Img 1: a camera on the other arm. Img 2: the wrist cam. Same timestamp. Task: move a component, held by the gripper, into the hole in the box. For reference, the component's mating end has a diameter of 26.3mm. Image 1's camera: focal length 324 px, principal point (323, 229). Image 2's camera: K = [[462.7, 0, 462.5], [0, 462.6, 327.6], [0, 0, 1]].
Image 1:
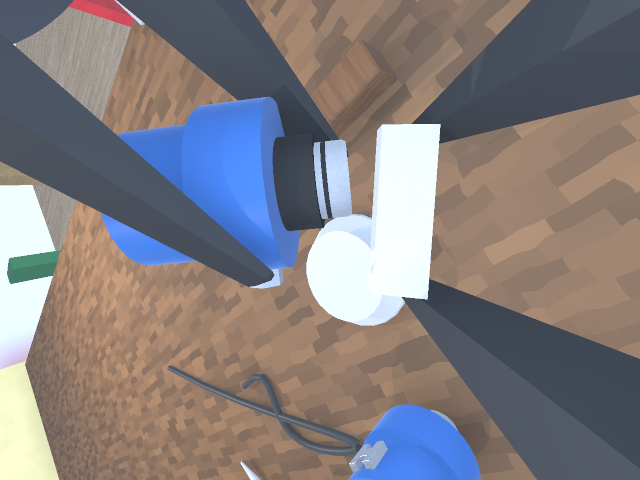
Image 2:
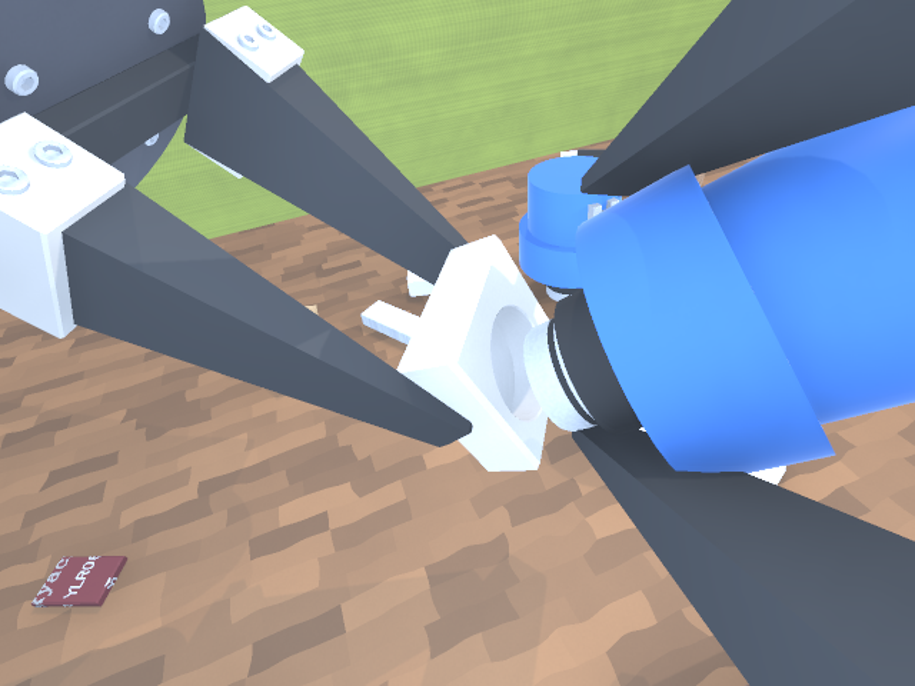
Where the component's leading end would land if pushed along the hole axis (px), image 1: (378, 179)
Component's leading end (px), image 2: (552, 378)
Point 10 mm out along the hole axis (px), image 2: (557, 356)
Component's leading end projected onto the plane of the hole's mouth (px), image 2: (515, 384)
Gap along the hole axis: 10 mm
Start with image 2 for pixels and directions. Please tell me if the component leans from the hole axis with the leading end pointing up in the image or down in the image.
Down
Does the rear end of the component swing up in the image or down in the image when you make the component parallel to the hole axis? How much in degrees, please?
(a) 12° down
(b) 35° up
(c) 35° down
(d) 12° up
a
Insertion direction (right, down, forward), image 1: [0.98, 0.06, -0.21]
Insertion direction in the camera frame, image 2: [-0.82, 0.19, 0.54]
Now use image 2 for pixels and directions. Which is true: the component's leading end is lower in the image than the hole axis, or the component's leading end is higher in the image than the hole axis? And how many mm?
Lower, 5 mm
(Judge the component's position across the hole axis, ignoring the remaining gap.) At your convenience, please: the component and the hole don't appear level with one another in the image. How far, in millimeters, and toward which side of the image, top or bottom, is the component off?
Toward the bottom, 5 mm
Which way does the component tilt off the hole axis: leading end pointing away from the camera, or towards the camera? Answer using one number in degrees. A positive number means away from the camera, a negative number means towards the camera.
0
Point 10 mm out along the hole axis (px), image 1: (348, 200)
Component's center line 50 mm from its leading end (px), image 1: (209, 193)
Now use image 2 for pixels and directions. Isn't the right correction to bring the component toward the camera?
No
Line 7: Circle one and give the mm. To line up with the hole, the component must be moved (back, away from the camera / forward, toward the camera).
Back, away from the camera, 6 mm
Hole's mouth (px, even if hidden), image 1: (377, 201)
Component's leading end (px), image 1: (348, 178)
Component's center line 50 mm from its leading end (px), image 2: (789, 288)
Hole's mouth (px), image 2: (521, 362)
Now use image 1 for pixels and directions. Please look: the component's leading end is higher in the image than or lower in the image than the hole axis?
Higher
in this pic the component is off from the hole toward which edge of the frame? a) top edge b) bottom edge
a
